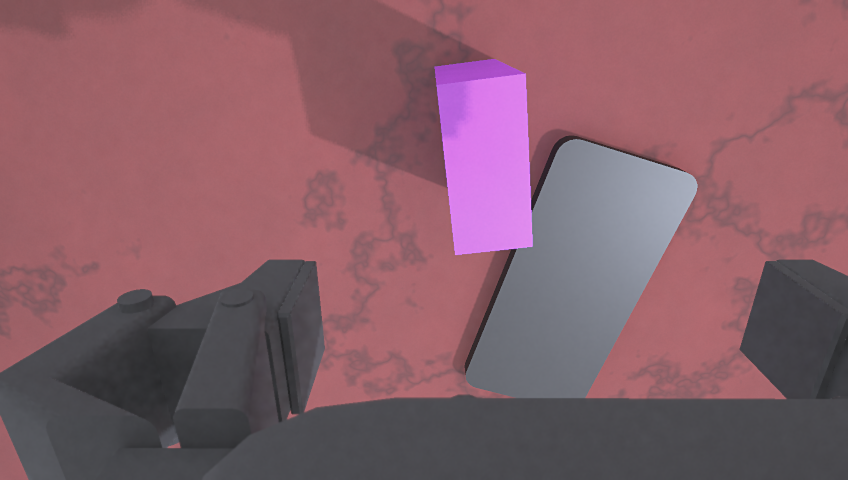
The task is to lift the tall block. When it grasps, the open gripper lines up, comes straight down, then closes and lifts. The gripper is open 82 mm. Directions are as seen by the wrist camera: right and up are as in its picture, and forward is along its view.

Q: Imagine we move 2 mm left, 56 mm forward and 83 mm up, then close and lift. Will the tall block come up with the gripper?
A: No

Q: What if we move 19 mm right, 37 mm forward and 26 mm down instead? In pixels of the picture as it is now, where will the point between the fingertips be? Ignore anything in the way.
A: [575, 385]

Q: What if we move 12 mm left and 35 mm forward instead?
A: [459, 288]

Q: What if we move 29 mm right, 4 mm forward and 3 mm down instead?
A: [676, 318]

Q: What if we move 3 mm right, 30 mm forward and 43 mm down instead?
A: [518, 459]

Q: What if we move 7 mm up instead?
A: [534, 270]

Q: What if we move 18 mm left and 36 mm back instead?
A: [449, 345]

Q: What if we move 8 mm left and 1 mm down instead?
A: [492, 312]
